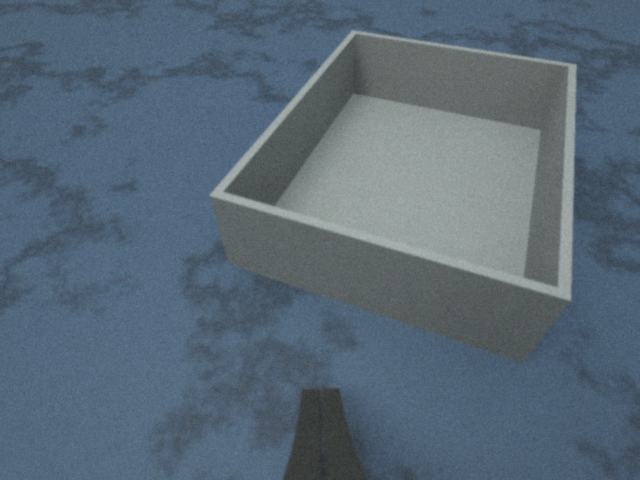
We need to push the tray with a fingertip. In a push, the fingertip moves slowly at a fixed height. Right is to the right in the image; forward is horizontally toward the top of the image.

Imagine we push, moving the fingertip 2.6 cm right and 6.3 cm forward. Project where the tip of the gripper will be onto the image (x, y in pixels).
(377, 262)

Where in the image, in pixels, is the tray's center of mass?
(414, 167)

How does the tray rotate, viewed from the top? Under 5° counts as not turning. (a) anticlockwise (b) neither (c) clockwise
b
